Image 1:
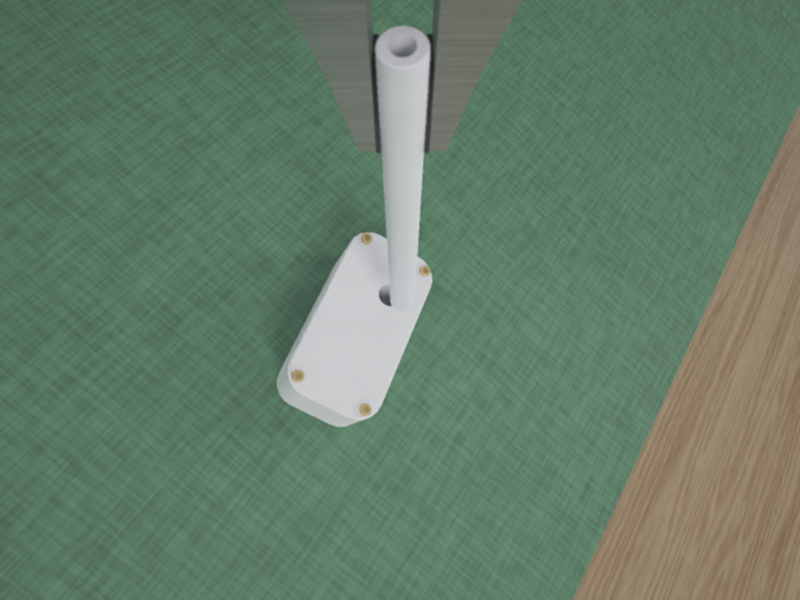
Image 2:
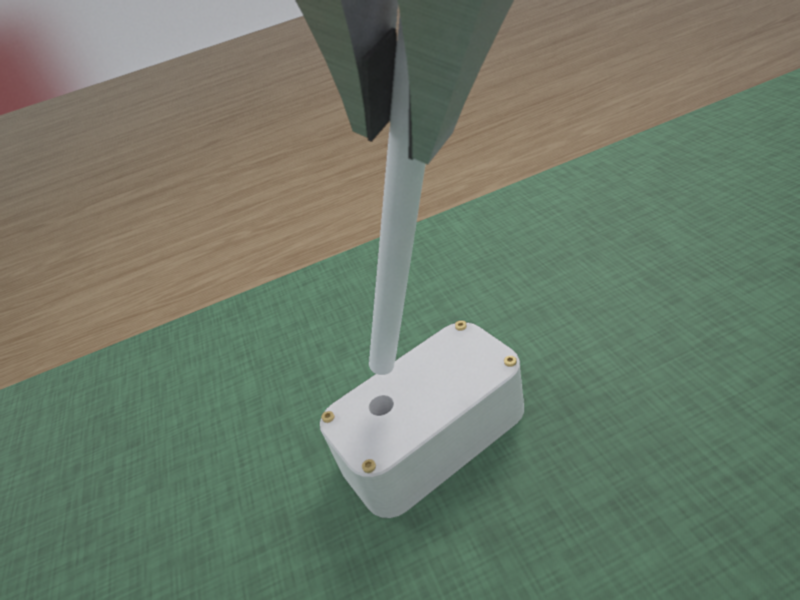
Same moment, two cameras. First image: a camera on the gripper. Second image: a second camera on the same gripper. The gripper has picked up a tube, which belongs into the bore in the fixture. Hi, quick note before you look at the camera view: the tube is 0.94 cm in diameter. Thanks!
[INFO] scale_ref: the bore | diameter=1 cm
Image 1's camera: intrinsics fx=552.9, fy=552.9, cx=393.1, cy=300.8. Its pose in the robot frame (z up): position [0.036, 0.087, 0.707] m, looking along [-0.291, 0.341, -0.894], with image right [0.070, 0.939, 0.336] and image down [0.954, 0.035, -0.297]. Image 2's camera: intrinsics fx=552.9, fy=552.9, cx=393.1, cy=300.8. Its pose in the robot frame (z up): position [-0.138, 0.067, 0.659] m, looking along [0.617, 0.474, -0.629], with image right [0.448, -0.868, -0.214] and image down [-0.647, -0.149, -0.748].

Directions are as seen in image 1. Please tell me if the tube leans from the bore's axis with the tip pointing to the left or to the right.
right
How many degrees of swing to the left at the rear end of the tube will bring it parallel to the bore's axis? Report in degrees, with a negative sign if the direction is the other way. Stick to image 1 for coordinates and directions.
-20
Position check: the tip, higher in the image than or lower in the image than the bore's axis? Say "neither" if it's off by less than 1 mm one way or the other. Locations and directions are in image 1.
lower
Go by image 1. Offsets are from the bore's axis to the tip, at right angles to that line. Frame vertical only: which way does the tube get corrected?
Toward the top
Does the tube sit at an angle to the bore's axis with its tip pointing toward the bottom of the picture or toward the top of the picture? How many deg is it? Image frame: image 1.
down, 1°
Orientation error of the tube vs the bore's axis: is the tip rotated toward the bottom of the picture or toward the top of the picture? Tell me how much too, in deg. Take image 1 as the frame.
down, 1°
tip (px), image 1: [402, 300]
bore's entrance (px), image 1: [389, 295]
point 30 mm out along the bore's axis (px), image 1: [415, 271]
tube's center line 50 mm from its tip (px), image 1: [402, 246]
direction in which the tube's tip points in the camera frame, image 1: [0.01, 0.33, 0.94]
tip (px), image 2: [381, 364]
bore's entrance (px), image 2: [381, 405]
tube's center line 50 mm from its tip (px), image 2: [392, 276]
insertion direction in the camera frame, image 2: [0.21, 0.75, 0.63]
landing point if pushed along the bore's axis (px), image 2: [391, 391]
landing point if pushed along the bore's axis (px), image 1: [389, 311]
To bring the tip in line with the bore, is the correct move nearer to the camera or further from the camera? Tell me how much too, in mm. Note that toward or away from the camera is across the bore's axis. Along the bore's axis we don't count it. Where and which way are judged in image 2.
nearer, 5 mm
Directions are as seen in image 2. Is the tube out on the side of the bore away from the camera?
Yes
